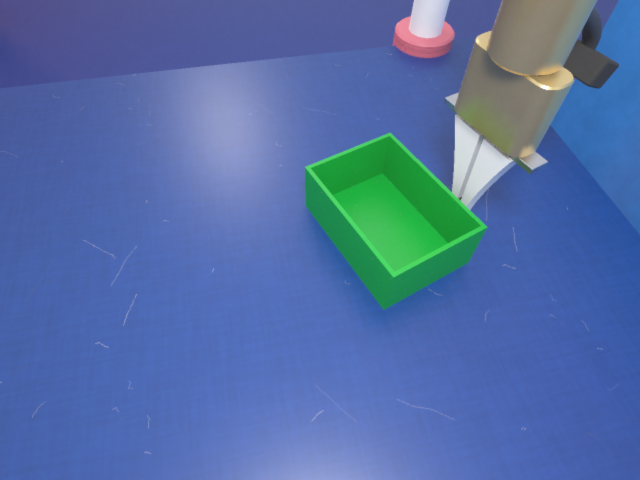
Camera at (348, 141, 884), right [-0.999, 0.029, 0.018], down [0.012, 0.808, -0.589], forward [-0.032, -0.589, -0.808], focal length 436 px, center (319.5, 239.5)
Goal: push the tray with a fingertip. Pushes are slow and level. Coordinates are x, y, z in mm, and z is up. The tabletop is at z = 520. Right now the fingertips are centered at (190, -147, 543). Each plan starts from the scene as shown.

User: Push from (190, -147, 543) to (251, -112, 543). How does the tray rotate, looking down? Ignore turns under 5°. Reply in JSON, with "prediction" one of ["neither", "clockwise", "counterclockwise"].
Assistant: {"prediction": "clockwise"}

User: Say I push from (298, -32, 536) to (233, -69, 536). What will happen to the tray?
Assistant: It slides, and turns counterclockwise by about 30° (seen from above).
